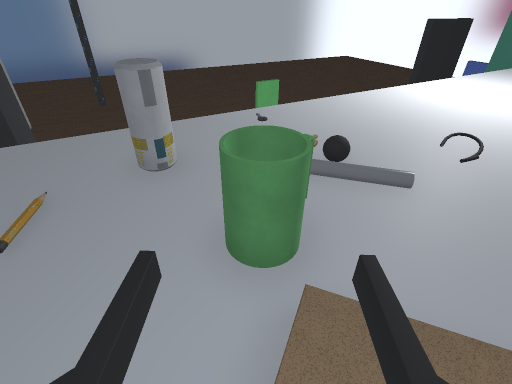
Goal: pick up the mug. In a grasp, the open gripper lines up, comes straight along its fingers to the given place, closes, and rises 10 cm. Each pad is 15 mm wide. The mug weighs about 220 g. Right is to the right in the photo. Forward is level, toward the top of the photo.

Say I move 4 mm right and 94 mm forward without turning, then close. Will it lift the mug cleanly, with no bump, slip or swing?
No.

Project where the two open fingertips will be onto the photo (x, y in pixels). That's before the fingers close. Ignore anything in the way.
(204, 158) and (321, 159)

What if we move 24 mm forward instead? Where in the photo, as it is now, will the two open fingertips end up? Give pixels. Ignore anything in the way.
(173, 225) and (340, 228)

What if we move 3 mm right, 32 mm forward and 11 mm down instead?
(186, 231) and (339, 234)
